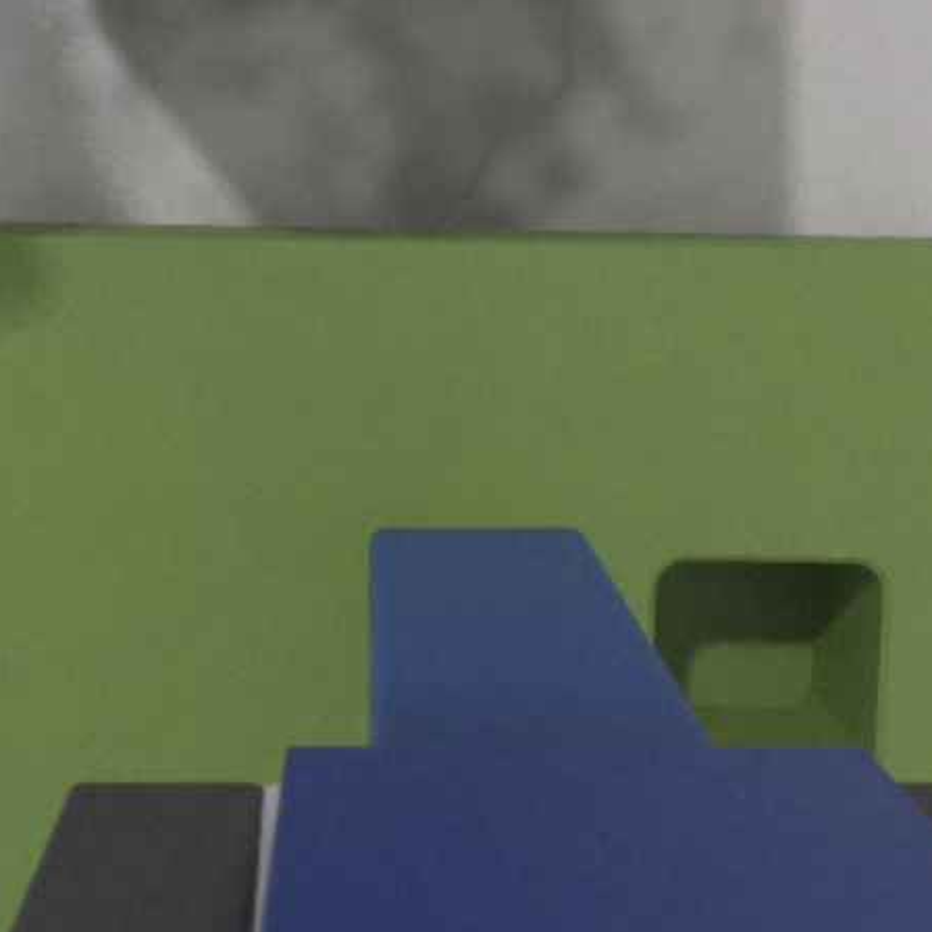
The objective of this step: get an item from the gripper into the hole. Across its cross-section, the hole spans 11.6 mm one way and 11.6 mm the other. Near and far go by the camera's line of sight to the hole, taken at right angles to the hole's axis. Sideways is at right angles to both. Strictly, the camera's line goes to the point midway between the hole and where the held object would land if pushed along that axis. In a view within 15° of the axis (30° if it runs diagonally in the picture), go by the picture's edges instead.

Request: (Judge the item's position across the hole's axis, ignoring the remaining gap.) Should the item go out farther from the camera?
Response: Yes
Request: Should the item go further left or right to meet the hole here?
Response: right
